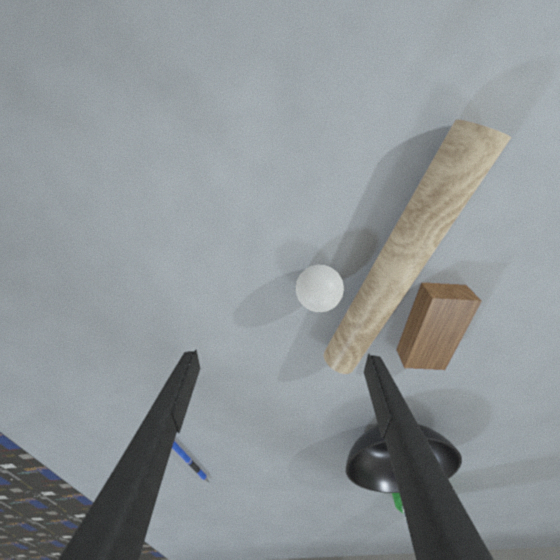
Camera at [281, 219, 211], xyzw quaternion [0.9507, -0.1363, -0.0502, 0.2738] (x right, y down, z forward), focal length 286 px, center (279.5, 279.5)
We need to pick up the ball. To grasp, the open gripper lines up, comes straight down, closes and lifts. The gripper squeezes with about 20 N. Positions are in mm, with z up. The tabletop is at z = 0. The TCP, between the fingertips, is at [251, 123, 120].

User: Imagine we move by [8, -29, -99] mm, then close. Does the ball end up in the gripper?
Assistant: Yes.
